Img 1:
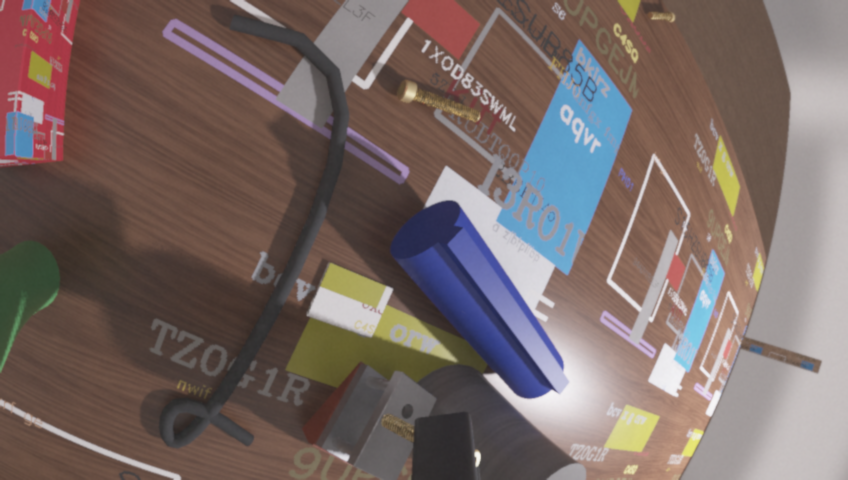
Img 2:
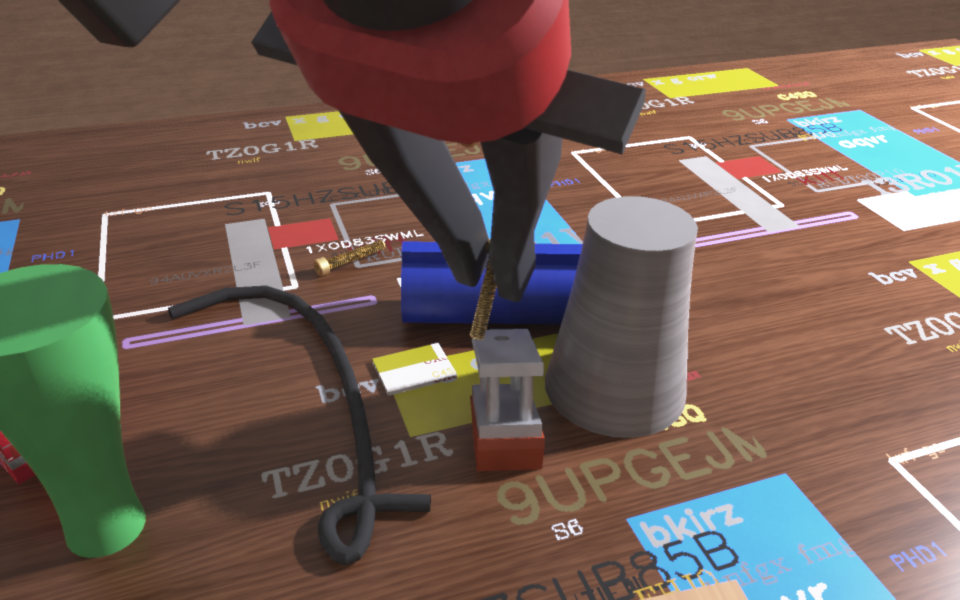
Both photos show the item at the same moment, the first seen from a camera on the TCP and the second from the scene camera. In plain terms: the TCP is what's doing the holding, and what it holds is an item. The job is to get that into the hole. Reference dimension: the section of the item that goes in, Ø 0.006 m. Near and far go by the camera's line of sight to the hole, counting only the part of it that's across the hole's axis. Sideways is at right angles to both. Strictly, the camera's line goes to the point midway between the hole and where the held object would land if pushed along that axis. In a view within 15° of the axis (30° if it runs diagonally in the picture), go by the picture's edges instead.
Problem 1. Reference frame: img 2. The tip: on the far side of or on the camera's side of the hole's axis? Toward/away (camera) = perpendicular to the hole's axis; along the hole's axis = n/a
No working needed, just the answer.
camera's side
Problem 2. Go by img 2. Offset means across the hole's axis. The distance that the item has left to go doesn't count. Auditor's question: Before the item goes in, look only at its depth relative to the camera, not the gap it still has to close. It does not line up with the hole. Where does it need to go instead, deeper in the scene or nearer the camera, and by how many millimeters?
Deeper in the scene, 9.2 mm
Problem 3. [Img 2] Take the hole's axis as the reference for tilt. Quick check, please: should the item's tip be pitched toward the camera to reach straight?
Yes
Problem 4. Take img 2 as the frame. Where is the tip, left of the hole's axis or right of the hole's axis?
left
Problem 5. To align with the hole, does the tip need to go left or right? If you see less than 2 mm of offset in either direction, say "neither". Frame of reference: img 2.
right
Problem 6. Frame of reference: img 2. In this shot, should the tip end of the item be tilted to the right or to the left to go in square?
It should be tilted to the right.
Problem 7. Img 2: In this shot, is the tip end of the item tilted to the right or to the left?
It's tilted to the left.
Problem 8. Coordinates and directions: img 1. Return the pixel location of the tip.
[386, 419]
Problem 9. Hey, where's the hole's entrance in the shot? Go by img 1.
[407, 411]
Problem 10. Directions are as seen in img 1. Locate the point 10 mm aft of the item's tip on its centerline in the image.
[405, 430]
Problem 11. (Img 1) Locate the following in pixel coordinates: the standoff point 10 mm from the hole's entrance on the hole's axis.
[424, 416]
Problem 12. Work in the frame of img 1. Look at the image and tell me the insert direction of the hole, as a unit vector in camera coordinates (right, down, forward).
[-0.69, 0.10, 0.71]
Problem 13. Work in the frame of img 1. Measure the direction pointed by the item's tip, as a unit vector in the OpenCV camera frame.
[-0.76, -0.11, 0.64]
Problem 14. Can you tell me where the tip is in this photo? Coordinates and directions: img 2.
[477, 336]
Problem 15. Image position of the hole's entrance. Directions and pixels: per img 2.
[501, 338]
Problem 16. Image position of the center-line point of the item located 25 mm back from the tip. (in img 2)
[490, 278]
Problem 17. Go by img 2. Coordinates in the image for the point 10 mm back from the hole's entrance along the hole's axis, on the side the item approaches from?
[502, 314]
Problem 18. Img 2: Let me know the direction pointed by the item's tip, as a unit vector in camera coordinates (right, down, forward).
[-0.22, 0.92, 0.33]
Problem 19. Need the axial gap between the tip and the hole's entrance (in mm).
3.5 mm
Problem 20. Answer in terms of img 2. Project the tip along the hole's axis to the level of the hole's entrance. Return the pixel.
[477, 345]
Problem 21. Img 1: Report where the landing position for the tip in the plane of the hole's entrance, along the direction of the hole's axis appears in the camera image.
[380, 418]
